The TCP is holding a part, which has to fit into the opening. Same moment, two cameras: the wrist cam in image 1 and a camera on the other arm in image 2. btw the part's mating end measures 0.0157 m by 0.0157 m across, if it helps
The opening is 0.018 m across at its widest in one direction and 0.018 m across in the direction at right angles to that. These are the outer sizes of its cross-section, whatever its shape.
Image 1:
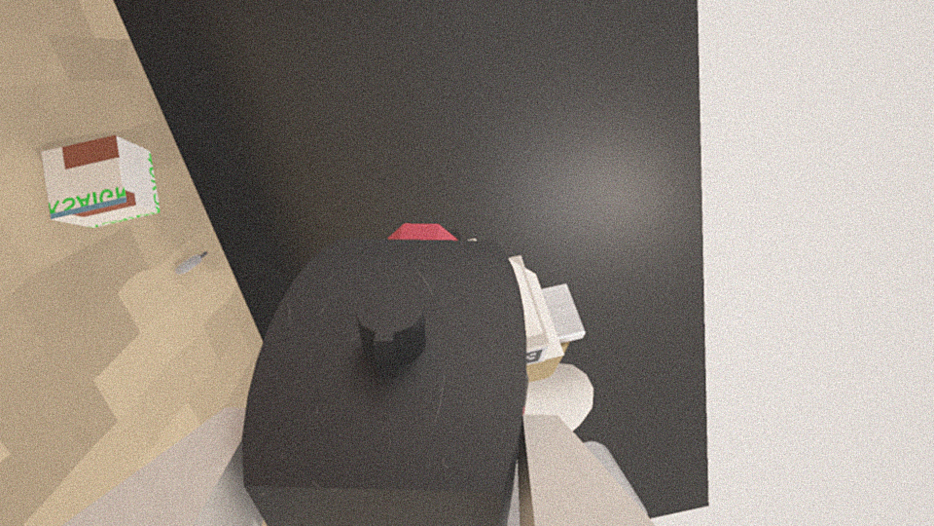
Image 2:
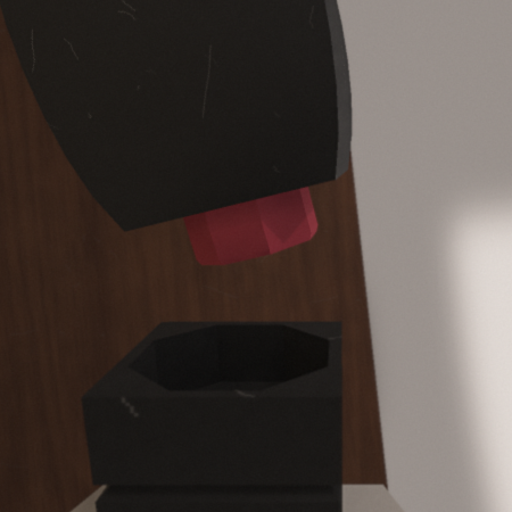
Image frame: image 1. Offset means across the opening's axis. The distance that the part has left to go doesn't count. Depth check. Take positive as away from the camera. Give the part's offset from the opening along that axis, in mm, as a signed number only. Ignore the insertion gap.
-24.5
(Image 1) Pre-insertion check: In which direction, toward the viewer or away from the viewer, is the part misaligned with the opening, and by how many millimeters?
Toward the viewer, 24.5 mm
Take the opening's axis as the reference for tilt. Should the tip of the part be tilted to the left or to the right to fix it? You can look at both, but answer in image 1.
The tip should be tilted to the left.
